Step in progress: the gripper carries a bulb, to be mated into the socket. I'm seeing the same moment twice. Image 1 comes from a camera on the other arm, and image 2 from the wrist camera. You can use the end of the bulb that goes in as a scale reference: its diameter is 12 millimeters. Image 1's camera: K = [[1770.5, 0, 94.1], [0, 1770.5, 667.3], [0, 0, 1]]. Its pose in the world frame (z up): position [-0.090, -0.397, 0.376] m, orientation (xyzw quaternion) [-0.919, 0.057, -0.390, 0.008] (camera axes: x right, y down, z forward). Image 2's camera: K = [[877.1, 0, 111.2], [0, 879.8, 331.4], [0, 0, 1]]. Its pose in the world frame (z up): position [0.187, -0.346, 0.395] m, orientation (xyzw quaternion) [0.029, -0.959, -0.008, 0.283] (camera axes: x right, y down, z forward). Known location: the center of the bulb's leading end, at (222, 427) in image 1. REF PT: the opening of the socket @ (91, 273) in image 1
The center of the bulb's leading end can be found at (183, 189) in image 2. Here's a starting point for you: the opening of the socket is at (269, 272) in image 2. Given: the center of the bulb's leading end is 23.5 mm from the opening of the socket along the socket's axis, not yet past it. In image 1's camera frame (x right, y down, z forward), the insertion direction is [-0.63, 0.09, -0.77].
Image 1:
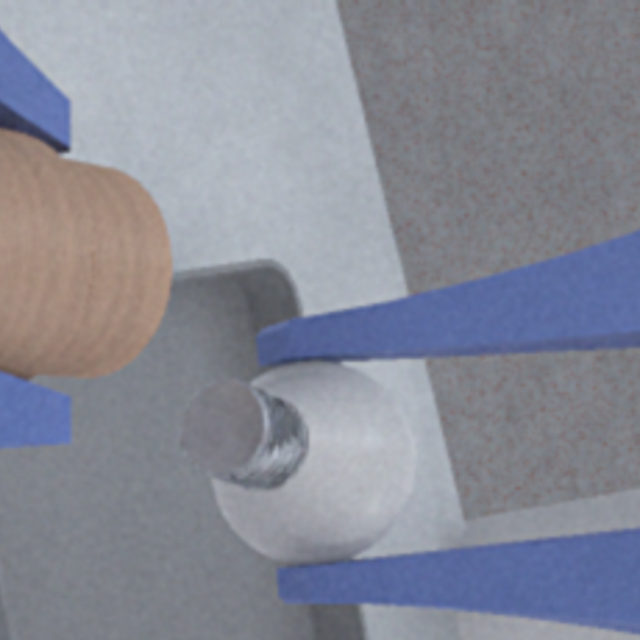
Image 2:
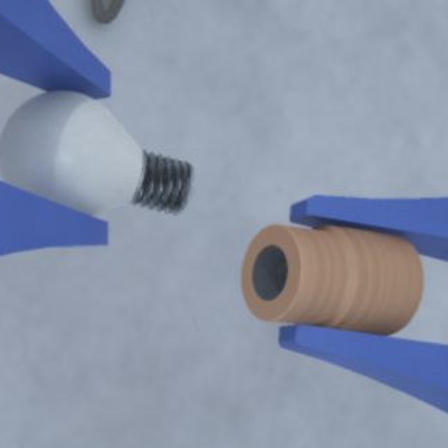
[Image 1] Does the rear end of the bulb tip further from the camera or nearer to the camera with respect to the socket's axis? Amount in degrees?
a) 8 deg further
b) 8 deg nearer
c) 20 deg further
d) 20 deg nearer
a
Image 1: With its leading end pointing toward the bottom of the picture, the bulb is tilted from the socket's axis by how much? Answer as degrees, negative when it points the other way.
-10
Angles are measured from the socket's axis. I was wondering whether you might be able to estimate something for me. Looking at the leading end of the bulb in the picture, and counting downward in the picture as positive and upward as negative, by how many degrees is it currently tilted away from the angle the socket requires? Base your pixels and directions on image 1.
-10°
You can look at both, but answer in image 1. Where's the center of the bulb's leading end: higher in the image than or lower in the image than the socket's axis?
lower
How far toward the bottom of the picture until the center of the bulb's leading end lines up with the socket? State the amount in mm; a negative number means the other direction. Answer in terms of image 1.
-16
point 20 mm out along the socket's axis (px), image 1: (200, 286)
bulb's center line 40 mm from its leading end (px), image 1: (347, 477)
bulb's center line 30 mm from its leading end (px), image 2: (50, 154)
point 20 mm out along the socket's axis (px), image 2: (196, 265)
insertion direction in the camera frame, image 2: [0.88, 0.05, 0.48]
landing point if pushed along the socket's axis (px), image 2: (269, 203)
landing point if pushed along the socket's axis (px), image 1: (96, 425)
